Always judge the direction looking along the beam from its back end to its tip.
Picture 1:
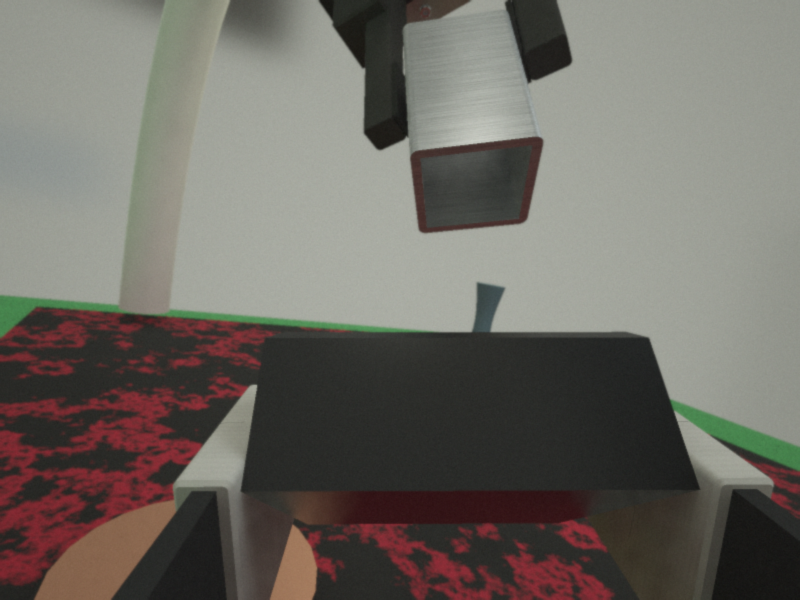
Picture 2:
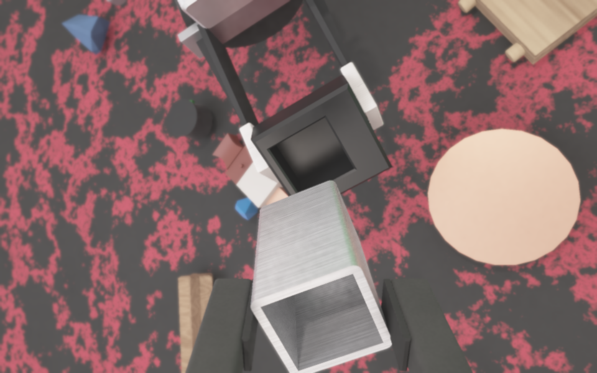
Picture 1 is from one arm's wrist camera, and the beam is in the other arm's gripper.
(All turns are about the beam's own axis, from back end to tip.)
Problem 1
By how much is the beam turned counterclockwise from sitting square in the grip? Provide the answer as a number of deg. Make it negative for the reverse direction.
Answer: 22.6
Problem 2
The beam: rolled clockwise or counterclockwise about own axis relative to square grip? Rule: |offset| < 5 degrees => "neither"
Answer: counterclockwise
